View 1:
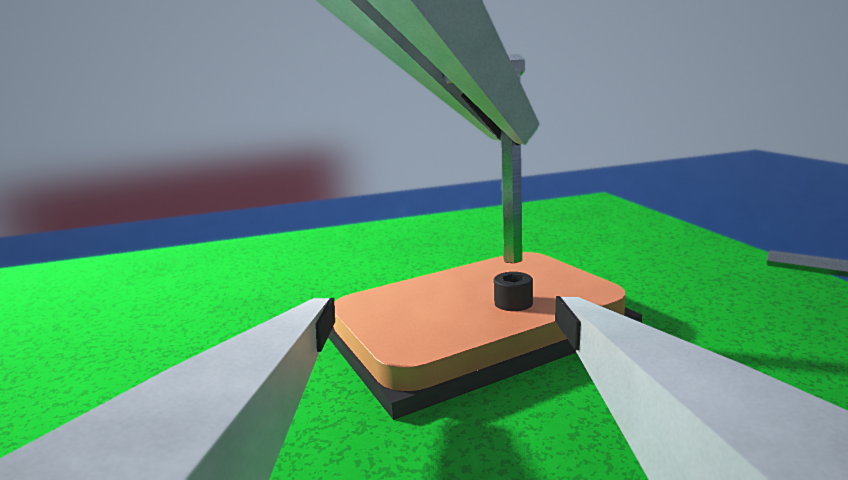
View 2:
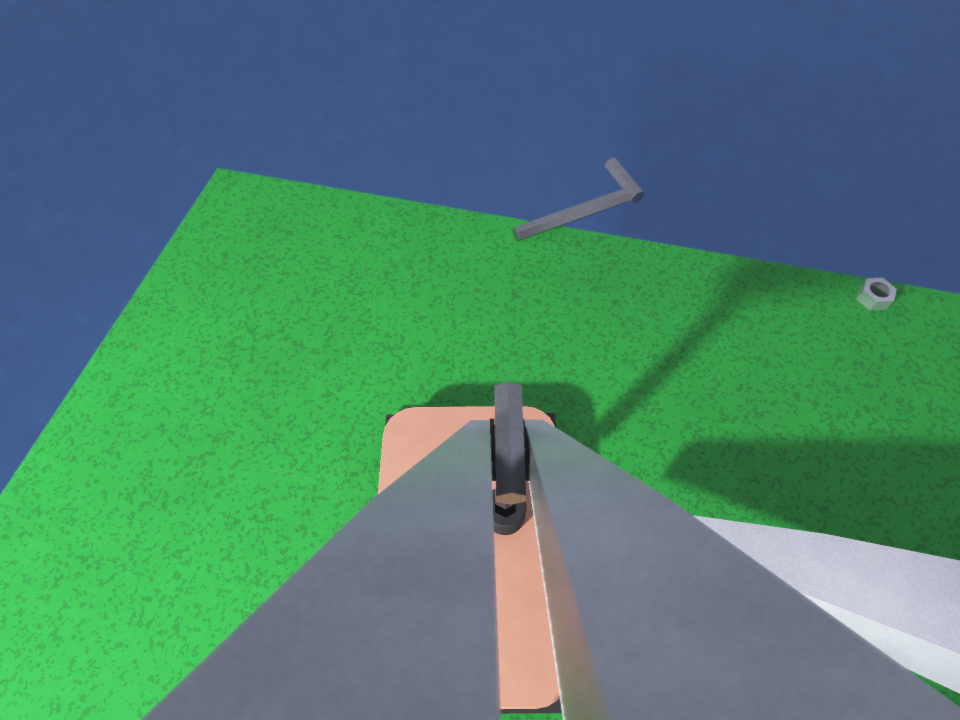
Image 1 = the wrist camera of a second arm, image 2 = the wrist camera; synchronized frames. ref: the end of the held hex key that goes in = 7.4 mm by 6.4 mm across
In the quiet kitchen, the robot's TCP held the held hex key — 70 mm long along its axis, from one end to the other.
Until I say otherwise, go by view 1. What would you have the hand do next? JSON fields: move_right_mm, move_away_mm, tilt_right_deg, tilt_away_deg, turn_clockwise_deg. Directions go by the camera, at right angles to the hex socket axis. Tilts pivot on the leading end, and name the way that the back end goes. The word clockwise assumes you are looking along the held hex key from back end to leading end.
{"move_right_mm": 0.0, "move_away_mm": -0.2, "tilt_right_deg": 0, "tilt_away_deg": -1, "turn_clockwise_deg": 0}
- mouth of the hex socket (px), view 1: [513, 278]
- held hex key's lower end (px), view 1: [512, 260]
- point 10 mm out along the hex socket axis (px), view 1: [512, 252]
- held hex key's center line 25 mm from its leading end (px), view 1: [511, 192]
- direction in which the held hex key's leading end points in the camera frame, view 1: [0.06, 0.95, 0.30]
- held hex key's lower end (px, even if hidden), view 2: [505, 498]
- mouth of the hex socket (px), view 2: [505, 505]
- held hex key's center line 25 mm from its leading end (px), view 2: [506, 469]
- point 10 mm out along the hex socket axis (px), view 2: [506, 495]
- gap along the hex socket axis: 6.7 mm
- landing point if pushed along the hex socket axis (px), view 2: [504, 505]
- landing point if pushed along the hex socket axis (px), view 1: [513, 277]
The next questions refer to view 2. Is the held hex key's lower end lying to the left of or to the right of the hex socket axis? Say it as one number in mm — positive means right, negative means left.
-0.2
